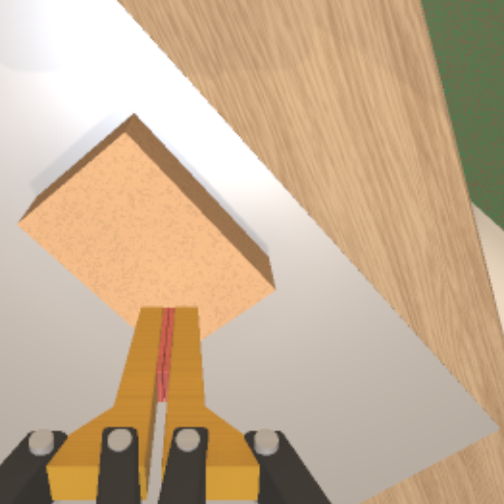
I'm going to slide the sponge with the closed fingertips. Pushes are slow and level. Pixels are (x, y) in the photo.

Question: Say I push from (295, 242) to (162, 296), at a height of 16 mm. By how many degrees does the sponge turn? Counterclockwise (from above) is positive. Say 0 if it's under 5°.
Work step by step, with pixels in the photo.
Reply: In the photo, it goes mostly left.
The center of mass is at (153, 242).
The push's line passes below the center of mass.
Pushing left, below the center of mass, turns it clockwise.
Answer: -42
